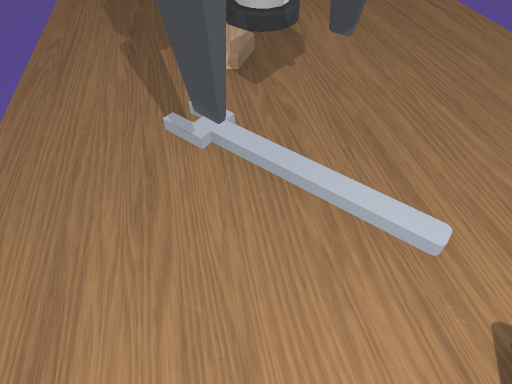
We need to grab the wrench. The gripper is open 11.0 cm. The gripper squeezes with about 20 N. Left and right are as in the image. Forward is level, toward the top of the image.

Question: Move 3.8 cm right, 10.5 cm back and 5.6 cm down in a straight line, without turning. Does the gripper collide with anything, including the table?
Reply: No
